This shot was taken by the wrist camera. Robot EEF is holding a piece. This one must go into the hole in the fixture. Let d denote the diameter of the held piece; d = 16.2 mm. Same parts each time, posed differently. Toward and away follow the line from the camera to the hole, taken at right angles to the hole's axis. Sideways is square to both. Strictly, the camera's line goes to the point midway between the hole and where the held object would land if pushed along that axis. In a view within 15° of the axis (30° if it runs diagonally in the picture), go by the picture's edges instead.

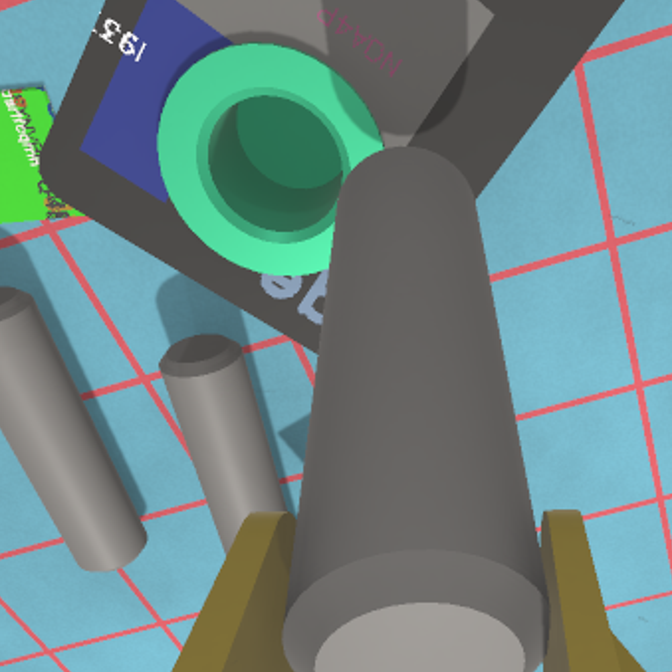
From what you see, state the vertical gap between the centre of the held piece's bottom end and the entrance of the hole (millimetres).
11.3 mm

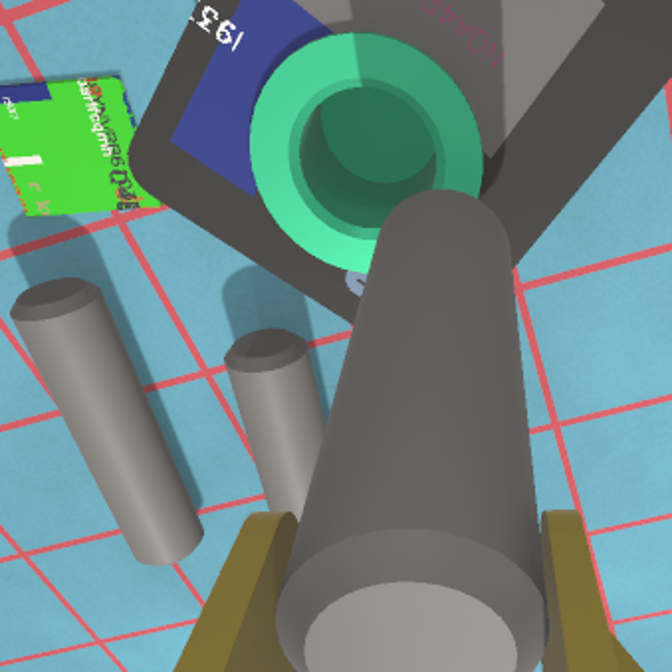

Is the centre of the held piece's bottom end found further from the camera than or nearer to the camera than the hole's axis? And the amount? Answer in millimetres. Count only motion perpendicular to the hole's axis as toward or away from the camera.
further, 6.0 mm

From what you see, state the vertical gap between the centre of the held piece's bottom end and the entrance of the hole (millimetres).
7.1 mm

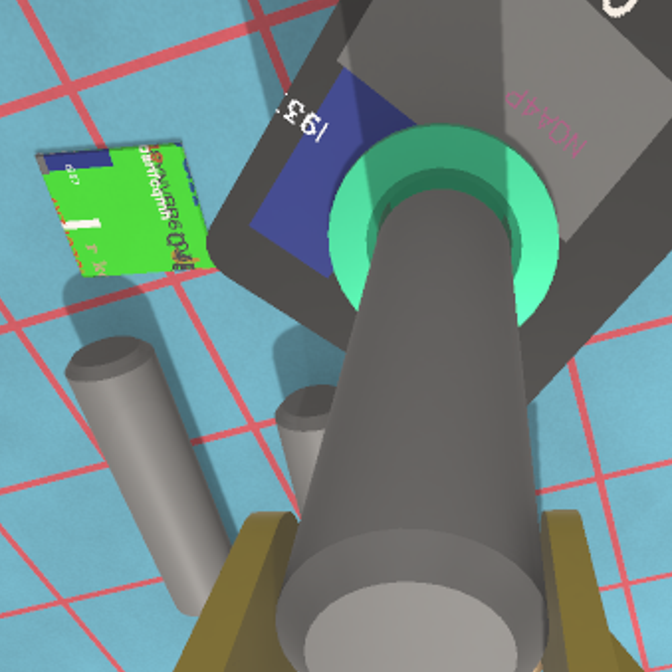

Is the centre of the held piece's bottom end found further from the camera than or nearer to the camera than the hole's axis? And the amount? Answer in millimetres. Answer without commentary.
0.0 mm

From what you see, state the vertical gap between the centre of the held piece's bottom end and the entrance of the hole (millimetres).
1.1 mm

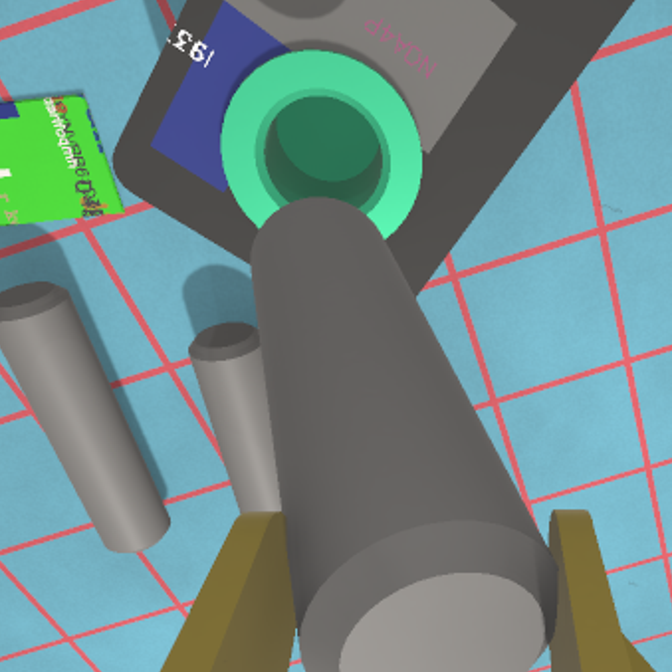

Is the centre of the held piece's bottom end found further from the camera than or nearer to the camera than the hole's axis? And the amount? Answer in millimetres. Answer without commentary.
further, 4.3 mm

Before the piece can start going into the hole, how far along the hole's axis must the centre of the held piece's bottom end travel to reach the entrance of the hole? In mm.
Can't tell exactly from nearly end-on: about 23 to 36 mm. A side view would help.

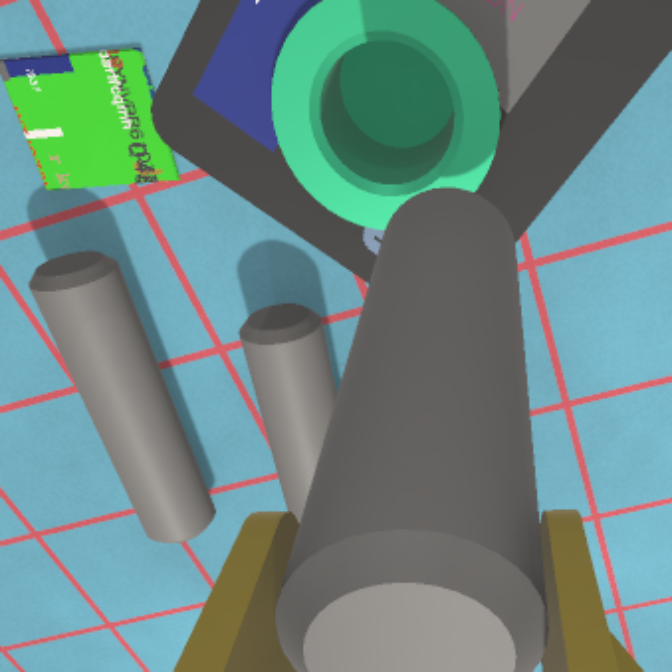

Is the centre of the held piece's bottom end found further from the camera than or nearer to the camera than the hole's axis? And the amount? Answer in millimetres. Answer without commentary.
further, 10.3 mm

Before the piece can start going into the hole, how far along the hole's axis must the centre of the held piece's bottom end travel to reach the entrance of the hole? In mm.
Can't tell exactly from nearly end-on: about 8 to 20 mm. A side view would help.

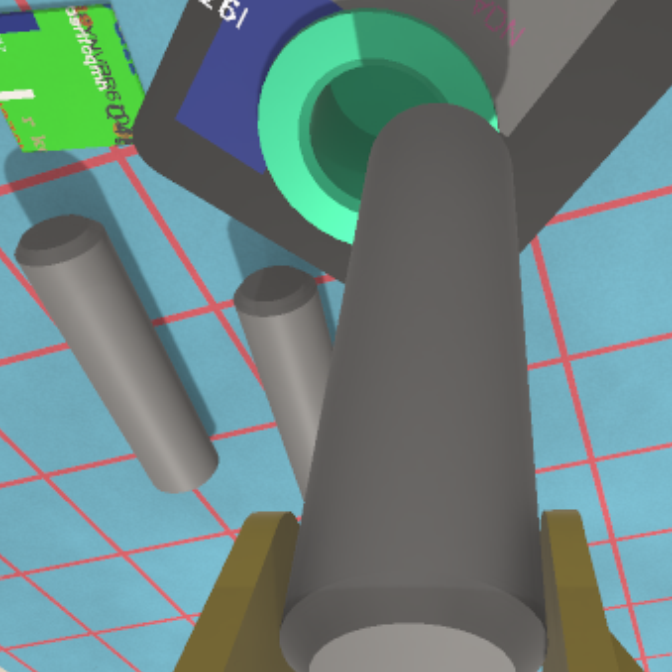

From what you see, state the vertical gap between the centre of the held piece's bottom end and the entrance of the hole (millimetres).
6.2 mm

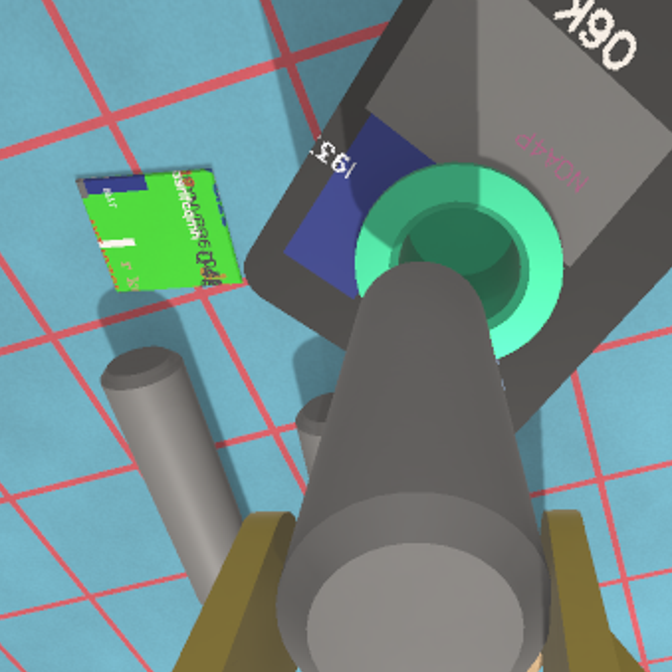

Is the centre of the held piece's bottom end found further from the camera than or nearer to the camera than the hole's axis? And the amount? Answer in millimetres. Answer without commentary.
further, 3.1 mm

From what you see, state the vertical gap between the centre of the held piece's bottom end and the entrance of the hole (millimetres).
10.0 mm
